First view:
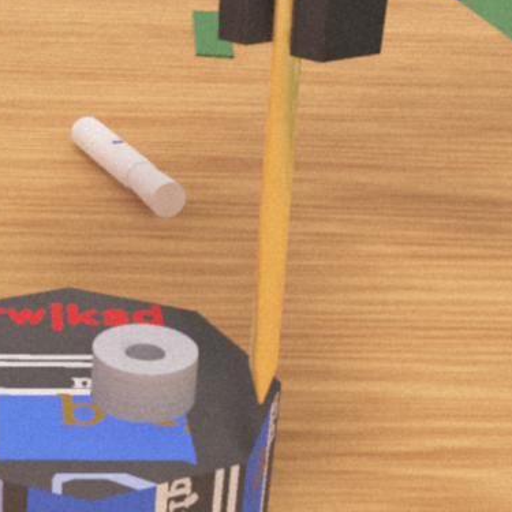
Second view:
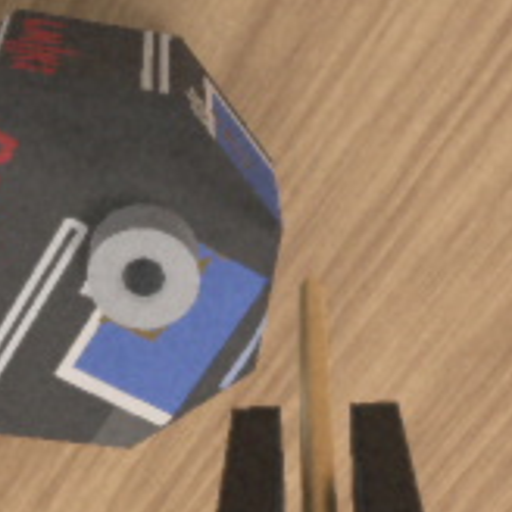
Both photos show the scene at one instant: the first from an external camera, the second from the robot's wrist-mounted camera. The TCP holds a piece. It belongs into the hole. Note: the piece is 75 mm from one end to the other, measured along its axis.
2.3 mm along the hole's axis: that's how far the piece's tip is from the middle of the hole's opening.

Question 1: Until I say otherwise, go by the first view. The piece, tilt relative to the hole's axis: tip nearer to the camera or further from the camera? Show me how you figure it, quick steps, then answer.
If it were straight, the piece would be seen about 60° from end-on
It's seen about 64° from end-on
Its rear end leans 64 - 60 = 4° further from the camera, so its tip points nearer to the camera
=> nearer
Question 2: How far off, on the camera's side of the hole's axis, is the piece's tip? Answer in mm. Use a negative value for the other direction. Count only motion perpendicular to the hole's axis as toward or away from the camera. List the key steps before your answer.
The first view: tip at [260, 402], hole at [145, 348]
The second view: tip at [310, 274], hole at [143, 280]
Let g be the gap along the axis, d the offset away from the first view's camera, and s the offset to the right in the first view
s ≈ 19.0 mm
In the first view it looks -7.0 mm out along the axis: 0.88 g + 0.47 d - 0.02 s = -7.0
In the second view it looks 26.1 mm across the axis (right is positive): -0.79 d + 0.61 s = 26.1
Solving: g = 2.3 mm, d = -18.4 mm
=> 18.4
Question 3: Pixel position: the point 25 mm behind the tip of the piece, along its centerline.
[271, 248]
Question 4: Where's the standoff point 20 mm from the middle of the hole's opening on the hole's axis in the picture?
[152, 239]
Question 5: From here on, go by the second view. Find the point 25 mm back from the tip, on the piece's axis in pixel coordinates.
[312, 349]
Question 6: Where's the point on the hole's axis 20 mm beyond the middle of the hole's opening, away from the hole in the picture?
[140, 342]
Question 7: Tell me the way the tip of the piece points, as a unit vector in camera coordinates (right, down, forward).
[-0.03, -0.53, 0.85]
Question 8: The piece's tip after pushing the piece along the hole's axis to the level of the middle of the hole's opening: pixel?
[308, 268]
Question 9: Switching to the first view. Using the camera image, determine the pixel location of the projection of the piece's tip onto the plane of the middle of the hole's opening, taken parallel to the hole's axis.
[258, 415]
